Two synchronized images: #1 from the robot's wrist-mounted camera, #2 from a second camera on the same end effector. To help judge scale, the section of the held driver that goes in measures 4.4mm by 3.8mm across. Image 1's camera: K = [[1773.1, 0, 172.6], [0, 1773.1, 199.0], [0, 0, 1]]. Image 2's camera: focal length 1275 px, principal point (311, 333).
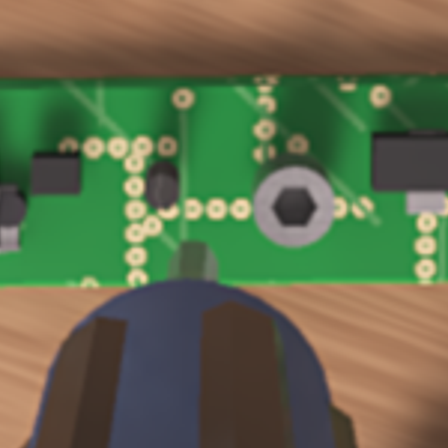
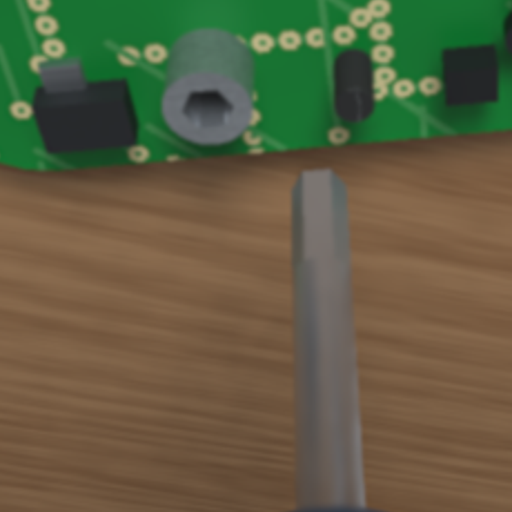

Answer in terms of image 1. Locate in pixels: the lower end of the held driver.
(193, 260)

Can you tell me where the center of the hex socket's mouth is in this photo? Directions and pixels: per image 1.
(294, 207)

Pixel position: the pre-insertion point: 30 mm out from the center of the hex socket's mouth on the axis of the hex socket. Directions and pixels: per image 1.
(317, 306)

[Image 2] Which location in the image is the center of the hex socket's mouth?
(207, 109)

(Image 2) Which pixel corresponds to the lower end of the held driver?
(318, 186)

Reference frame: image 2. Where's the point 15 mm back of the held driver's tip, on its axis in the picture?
(323, 327)

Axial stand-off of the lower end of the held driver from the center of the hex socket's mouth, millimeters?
12.9 mm

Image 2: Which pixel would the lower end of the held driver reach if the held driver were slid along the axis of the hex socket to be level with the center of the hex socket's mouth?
(317, 86)

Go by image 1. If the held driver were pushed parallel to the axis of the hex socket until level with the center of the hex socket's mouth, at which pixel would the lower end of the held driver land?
(192, 221)

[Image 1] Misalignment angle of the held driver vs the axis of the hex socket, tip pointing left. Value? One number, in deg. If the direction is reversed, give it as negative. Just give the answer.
-1

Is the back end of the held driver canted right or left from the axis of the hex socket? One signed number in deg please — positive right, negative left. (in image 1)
-1

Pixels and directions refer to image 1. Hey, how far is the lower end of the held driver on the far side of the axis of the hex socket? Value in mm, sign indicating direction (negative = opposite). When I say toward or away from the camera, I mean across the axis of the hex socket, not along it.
0.2

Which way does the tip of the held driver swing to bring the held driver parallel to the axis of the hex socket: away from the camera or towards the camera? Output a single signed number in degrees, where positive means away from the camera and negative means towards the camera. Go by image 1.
-1

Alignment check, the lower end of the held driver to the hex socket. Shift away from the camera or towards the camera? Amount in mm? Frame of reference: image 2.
3.0 mm away

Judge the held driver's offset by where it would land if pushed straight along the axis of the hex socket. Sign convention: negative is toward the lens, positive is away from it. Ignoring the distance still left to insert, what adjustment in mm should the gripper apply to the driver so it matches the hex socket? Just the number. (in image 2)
3.0
